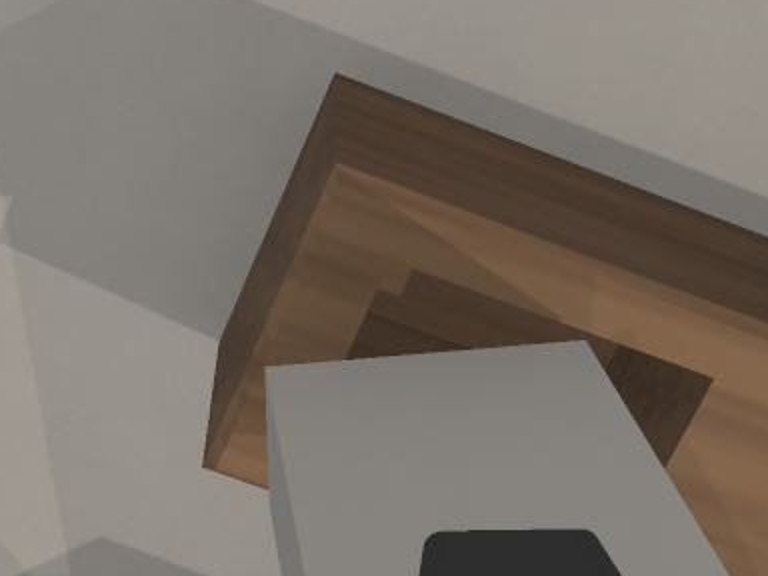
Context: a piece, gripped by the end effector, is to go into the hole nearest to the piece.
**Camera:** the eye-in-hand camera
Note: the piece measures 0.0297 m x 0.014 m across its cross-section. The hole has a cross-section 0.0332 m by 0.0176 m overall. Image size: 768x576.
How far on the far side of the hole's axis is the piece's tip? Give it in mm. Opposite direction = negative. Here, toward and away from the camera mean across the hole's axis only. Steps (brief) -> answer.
Tip at (426, 418), hole at (516, 396)
Gap along the axis ≈ 3.8 mm
Pushed straight in, it lands at (423, 396)
Its miss has a component of 14.4 px toward the camera
Scale that way ≈ 9.21 px/mm
Offset = 14.4 / 9.21 = 1.6 mm
=> -1.6
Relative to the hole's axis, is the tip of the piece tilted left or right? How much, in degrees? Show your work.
Tip at (426, 418)
10 mm back along its center line: (448, 479)
If it were straight, that would be at (433, 482)
The difference has a component of 15.8 px right
At about 11.59 px/mm, that's 15.8 / 11.59 = 1.4 mm
Its back end leans asin(1.4 / 10) = 8° that way, so its tip points left
=> 8° left
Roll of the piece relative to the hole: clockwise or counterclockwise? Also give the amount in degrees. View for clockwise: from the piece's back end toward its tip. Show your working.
Across its tip, its midline runs from (271, 432) to (576, 405)
Matched to the hole, that would run from (282, 377) to (563, 457)
So it's rolled about 23° counterclockwise
=> 23° counterclockwise
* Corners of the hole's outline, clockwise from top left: (390, 260), (714, 378), (634, 525), (319, 415)
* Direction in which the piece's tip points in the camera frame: [-0.15, -0.30, 0.94]
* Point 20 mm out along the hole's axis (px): (544, 527)
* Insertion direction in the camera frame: [-0.01, -0.32, 0.95]
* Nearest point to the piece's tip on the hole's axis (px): (521, 419)
